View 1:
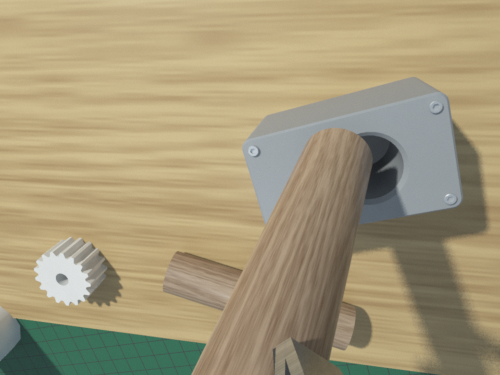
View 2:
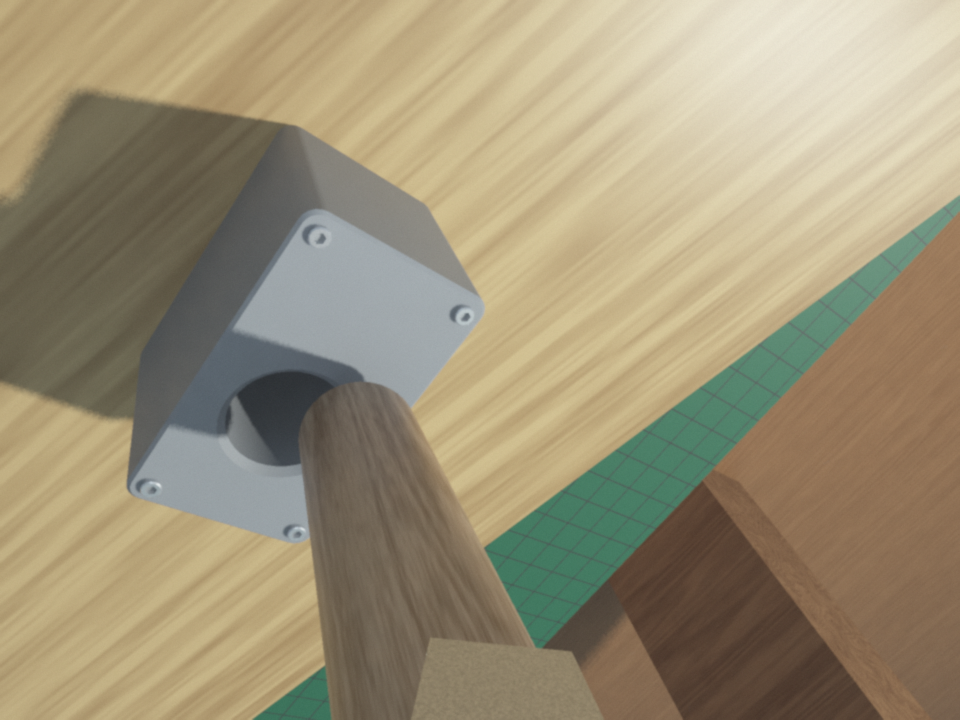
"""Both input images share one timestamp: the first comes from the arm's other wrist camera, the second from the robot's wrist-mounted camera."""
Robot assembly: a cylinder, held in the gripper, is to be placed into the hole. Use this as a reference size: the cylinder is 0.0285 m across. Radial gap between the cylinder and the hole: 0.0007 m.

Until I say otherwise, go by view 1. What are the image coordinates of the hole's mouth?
x=368, y=169

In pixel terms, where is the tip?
x=336, y=159

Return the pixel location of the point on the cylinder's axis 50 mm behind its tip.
x=309, y=236

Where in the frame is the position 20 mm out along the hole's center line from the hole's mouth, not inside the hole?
x=372, y=185

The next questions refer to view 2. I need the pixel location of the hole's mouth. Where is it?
x=287, y=425

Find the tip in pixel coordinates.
x=359, y=438

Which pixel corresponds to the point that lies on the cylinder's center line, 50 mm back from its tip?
x=391, y=541

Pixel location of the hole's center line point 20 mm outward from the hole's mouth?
x=295, y=479

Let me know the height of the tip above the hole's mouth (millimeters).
12.0 mm

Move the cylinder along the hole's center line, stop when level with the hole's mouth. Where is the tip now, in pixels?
x=351, y=408

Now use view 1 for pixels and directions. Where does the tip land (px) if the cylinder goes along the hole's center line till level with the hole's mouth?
x=336, y=151

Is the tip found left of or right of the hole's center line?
Left

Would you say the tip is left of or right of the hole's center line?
Left

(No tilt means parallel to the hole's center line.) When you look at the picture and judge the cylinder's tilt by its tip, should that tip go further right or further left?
The tip should go further left.

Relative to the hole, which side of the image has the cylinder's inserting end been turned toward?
Right

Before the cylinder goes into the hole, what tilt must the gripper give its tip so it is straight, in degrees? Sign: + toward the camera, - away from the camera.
-12°

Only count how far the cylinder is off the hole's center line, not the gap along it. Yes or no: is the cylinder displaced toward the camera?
Yes
